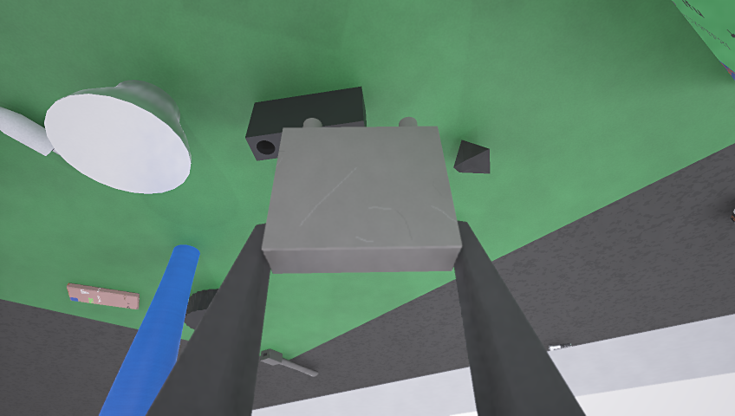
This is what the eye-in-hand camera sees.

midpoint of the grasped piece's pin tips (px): (360,123)
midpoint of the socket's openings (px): (307,141)
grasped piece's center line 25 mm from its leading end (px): (361,176)
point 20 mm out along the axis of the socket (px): (304,178)
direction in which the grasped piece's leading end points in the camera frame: [-0.01, -0.80, 0.60]
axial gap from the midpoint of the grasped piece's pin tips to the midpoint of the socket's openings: 5.2 mm
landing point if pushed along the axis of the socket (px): (359,114)

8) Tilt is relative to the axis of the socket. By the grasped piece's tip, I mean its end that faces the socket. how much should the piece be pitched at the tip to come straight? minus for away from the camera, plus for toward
-3°

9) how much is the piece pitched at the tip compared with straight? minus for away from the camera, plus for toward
+3°

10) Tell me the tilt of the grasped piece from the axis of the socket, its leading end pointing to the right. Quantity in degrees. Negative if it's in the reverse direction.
1

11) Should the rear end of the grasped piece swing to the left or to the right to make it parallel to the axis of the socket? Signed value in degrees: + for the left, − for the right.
-1

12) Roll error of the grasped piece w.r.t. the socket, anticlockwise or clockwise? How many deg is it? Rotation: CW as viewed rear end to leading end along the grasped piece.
clockwise, 8 deg

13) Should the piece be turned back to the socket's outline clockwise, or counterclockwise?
counterclockwise

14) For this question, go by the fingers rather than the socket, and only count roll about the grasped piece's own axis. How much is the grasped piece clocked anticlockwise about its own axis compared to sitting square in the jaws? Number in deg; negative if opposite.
0

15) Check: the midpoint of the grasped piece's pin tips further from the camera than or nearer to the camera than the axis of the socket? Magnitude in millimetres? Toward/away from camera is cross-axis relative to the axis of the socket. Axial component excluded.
nearer, 13.5 mm

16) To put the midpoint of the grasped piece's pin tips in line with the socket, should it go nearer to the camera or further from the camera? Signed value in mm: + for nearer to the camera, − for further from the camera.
-13.5
